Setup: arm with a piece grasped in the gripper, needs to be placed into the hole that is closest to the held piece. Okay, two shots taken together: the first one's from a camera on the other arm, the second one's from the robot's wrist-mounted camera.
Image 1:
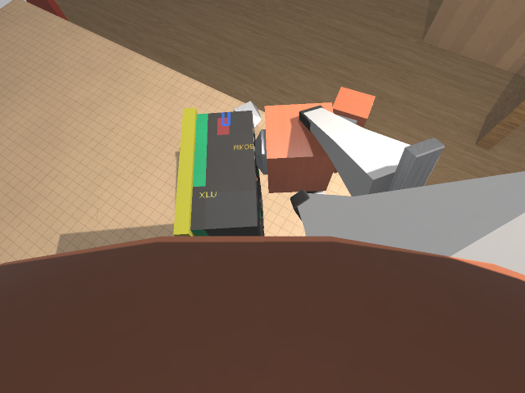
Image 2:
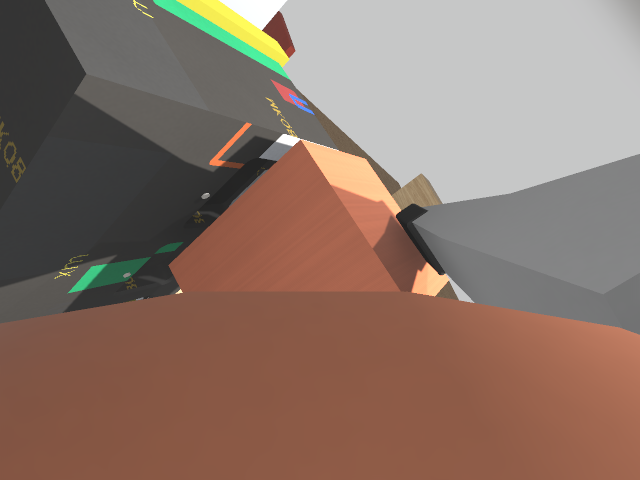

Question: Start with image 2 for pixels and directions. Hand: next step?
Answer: Move the piece 5.6 mm left and 0.8 mm to the near side. Then slide it straight in.
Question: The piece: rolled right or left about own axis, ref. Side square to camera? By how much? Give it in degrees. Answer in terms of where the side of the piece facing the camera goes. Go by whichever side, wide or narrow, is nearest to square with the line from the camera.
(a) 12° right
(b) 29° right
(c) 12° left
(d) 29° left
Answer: d
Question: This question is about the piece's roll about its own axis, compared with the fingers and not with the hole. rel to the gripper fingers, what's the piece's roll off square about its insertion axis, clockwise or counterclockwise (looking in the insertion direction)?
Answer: counterclockwise
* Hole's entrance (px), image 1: [256, 161]
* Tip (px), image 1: [255, 153]
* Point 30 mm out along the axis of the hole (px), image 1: [298, 158]
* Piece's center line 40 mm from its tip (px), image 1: [313, 150]
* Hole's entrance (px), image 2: [241, 195]
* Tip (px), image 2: [259, 187]
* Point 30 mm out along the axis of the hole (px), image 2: [297, 285]
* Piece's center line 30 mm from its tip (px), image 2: [314, 275]
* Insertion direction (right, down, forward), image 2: [-0.53, -0.83, 0.17]
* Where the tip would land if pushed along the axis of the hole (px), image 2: [259, 186]
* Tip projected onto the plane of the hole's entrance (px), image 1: [255, 153]
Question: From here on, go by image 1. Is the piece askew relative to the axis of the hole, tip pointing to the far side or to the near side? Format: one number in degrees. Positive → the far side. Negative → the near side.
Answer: 1
